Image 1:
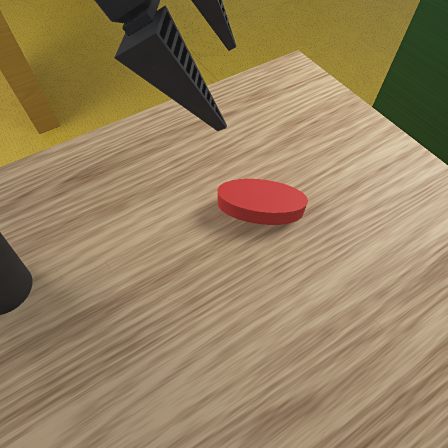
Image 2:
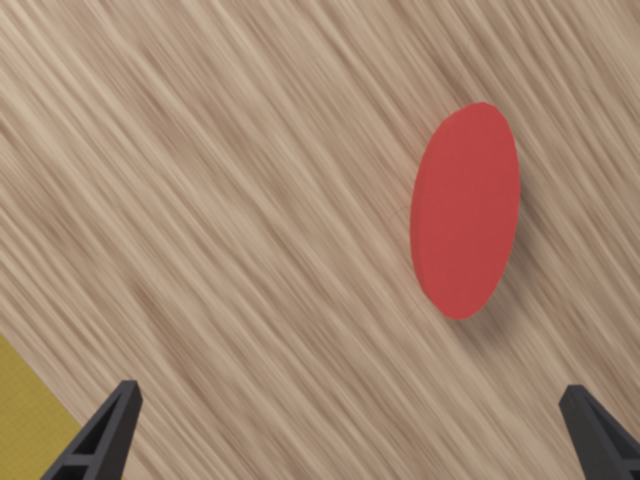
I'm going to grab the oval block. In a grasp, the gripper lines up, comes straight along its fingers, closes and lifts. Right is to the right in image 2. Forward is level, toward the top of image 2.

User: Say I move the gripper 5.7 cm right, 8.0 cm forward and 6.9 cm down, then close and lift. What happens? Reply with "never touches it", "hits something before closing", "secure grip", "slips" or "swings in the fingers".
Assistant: never touches it

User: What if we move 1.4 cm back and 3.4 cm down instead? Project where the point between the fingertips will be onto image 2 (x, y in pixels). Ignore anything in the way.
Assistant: (344, 388)

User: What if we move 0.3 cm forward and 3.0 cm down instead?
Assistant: (345, 341)

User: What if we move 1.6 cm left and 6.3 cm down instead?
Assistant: (298, 321)

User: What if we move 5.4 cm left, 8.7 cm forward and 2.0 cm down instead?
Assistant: (151, 56)
